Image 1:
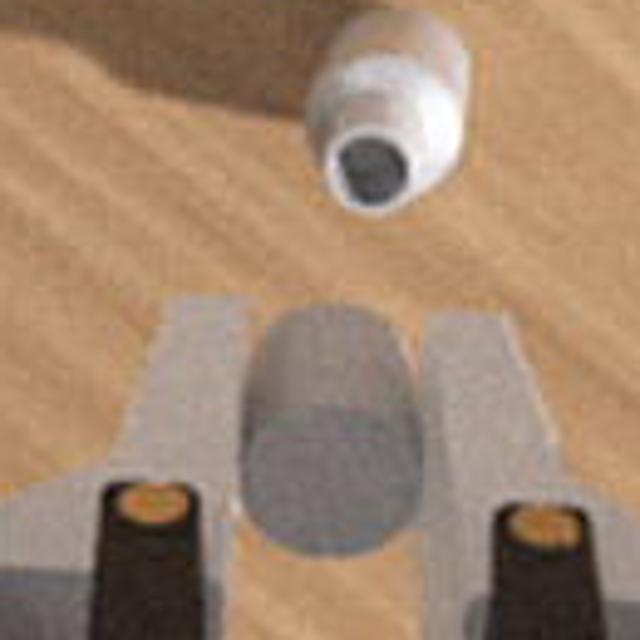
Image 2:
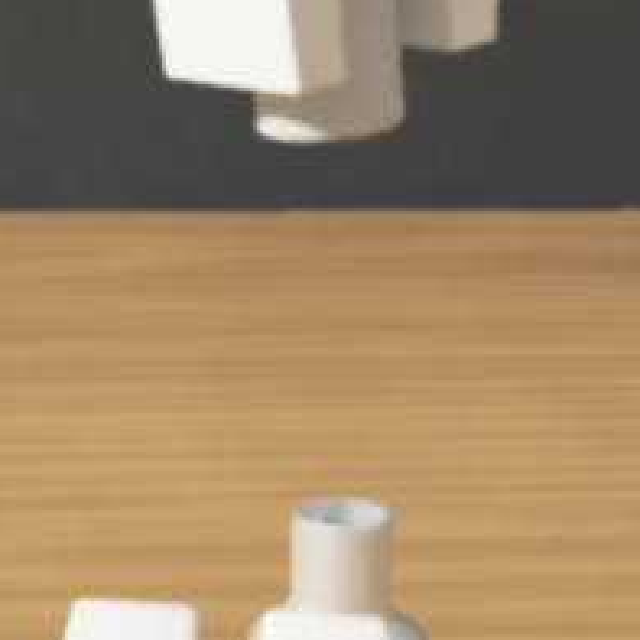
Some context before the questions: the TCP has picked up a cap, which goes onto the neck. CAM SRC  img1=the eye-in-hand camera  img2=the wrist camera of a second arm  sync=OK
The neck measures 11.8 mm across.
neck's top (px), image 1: (370, 171)
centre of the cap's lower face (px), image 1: (330, 372)
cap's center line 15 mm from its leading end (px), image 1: (330, 459)
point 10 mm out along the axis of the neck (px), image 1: (361, 203)
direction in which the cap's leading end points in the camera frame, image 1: [-0.01, -0.44, 0.90]
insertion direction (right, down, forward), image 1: [0.12, -0.42, 0.90]
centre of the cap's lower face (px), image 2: (330, 123)
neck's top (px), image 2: (343, 512)
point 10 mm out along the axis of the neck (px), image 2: (346, 429)
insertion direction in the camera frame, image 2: [-0.01, 0.95, 0.30]
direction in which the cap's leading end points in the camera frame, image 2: [0.09, 0.92, 0.38]
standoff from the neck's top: 0.045 m
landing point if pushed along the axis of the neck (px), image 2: (320, 508)
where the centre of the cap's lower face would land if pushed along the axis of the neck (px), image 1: (375, 193)
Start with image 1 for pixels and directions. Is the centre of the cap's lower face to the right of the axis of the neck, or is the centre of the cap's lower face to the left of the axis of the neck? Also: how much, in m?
right, 0.001 m
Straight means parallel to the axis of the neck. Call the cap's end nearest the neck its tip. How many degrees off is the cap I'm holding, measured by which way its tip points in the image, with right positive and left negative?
-8°
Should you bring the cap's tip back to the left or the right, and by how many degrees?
The right, 8°
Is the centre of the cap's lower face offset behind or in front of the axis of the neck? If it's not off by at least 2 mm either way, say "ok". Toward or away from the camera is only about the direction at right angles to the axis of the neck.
behind
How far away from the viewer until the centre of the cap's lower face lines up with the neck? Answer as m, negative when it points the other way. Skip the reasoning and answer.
-0.003
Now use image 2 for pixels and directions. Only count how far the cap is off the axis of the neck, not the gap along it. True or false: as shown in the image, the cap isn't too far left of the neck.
False
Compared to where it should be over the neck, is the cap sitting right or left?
left
